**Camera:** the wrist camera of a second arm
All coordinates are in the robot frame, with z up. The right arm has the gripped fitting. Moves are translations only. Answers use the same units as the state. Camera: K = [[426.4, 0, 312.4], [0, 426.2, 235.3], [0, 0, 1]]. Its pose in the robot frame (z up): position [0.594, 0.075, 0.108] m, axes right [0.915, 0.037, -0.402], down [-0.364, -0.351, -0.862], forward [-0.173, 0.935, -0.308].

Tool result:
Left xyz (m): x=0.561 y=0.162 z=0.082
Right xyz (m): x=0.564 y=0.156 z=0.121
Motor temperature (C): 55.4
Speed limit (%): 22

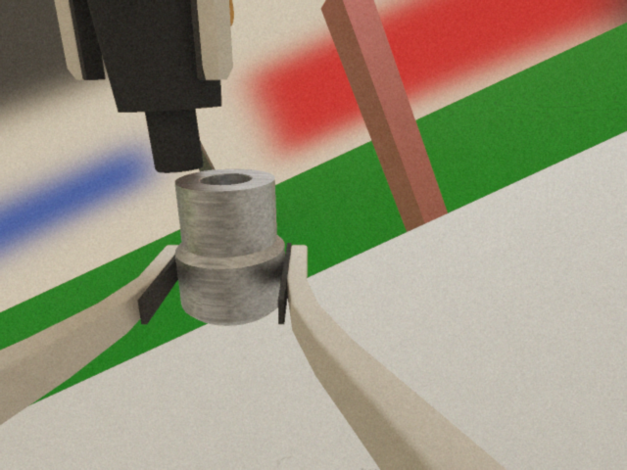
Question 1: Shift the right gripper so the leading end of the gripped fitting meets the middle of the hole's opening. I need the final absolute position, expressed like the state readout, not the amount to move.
x=0.573 y=0.153 z=0.116

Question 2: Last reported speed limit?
22%

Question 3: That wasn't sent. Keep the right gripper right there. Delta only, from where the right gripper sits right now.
x=0.000 y=0.000 z=0.000
